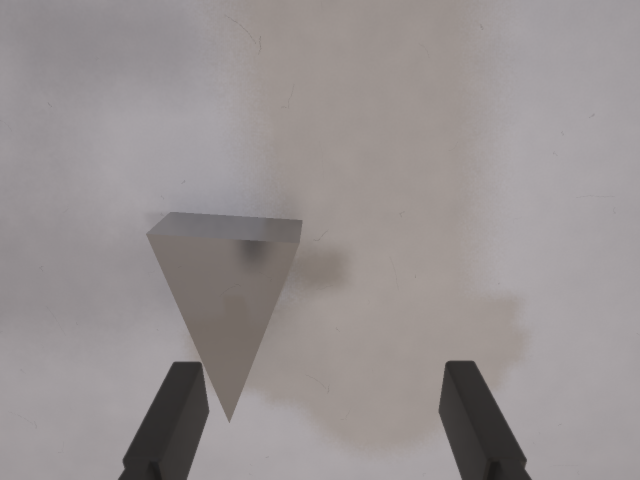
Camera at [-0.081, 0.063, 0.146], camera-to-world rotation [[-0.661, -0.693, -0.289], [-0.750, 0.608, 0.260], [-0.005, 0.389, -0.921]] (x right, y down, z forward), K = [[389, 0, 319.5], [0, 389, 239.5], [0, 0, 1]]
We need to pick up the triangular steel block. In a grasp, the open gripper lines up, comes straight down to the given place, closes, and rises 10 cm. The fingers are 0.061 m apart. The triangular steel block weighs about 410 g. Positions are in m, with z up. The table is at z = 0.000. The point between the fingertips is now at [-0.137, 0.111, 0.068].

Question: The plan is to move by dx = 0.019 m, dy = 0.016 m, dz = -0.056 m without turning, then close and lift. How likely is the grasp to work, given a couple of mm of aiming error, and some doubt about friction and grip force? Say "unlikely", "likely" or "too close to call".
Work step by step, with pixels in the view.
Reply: Open fingertips: [180, 274] and [337, 273]
Their height above the table: 0.012 m
Way in: a finger hits the triangular steel block at [165, 268].
Answer: unlikely

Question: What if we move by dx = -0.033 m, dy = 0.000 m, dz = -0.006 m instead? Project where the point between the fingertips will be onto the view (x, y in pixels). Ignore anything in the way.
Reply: [396, 438]

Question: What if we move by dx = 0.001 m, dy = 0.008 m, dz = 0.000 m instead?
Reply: [299, 400]
